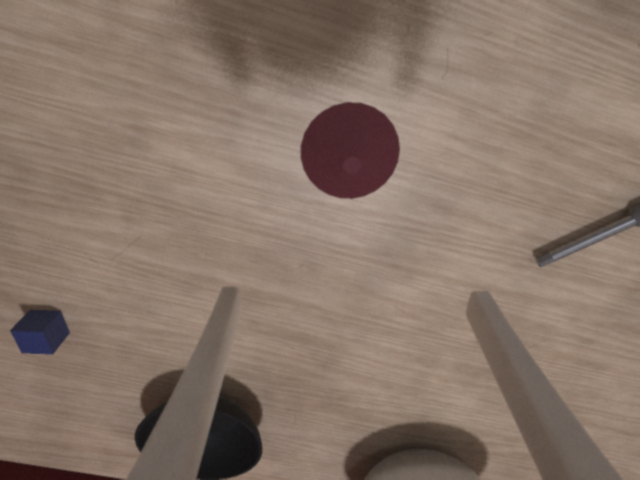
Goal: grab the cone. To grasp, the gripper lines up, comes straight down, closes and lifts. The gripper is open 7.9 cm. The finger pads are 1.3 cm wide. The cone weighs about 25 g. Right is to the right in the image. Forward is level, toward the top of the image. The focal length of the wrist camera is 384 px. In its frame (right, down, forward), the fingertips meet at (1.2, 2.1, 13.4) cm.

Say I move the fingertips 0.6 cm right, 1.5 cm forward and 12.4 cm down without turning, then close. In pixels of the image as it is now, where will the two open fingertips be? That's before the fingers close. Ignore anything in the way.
(285, 145) and (417, 148)

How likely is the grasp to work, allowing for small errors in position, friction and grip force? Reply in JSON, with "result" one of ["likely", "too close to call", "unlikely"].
{"result": "unlikely"}
